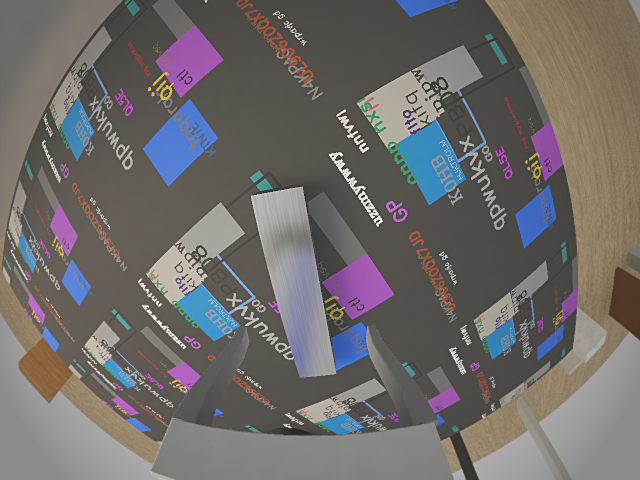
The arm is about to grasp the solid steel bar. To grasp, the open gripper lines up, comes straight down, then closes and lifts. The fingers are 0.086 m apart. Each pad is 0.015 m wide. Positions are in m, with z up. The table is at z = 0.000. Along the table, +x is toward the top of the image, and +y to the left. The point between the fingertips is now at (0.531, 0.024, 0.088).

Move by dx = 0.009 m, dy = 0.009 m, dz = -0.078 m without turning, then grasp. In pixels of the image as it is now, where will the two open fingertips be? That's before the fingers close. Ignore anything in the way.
(256, 275) and (344, 274)

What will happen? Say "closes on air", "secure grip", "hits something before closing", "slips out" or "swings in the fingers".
swings in the fingers

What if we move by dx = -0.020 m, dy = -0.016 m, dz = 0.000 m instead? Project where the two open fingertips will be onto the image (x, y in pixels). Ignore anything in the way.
(271, 354) and (383, 351)

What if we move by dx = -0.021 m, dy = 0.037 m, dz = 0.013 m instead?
(203, 361) and (314, 367)

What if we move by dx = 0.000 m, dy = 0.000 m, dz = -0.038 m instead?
(257, 306) and (359, 305)

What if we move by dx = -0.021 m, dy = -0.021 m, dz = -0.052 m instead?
(284, 317) and (376, 314)

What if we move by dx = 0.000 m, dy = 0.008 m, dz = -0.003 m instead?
(238, 331) and (354, 331)

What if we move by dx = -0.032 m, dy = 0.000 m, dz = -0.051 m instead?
(264, 326) and (354, 324)

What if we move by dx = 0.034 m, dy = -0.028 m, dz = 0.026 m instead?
(276, 321) and (424, 314)

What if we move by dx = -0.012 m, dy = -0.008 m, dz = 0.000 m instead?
(260, 347) and (375, 344)
